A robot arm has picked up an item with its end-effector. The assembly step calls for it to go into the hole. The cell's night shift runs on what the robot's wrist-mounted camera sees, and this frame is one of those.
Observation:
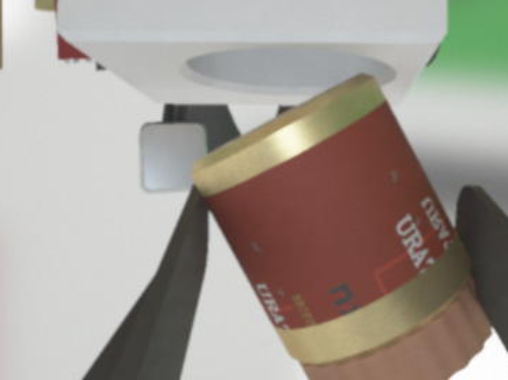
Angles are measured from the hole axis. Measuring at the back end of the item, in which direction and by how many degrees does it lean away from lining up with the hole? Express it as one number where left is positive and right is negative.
-29.6°

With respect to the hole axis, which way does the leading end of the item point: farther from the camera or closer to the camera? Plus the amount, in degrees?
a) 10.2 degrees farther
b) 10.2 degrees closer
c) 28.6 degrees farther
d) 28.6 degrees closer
b

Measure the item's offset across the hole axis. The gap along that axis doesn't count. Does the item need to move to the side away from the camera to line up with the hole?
Yes

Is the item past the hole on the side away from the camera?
No
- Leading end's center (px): [277, 117]
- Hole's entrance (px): [286, 75]
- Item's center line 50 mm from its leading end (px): [378, 305]
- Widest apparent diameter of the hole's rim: 202 px
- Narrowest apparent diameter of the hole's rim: 44 px
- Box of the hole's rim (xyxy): [186, 50, 388, 94]
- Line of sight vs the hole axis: 77.6 degrees
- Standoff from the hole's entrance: 1.17 cm
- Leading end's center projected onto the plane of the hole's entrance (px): [278, 67]
